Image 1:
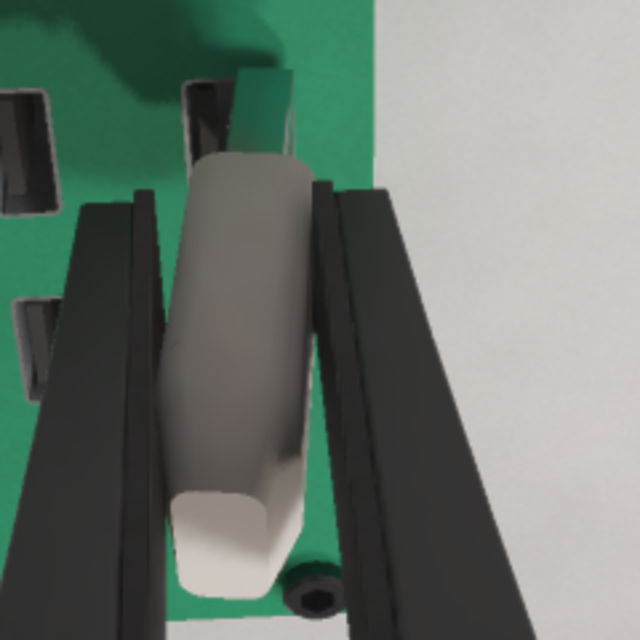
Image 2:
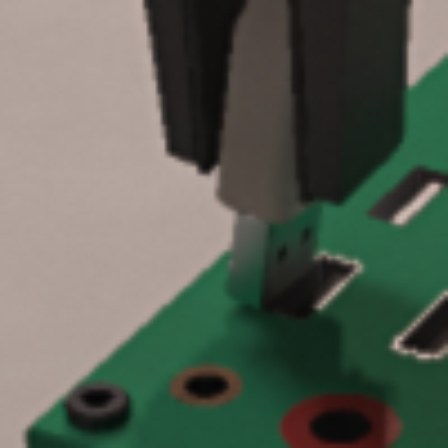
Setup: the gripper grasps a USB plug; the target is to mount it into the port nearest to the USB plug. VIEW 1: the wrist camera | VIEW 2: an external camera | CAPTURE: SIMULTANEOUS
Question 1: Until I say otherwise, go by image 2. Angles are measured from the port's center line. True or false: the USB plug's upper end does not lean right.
false

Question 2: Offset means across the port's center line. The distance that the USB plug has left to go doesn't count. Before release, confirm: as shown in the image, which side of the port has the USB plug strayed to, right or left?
Left

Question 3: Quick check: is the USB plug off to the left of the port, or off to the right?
It's off to the left.
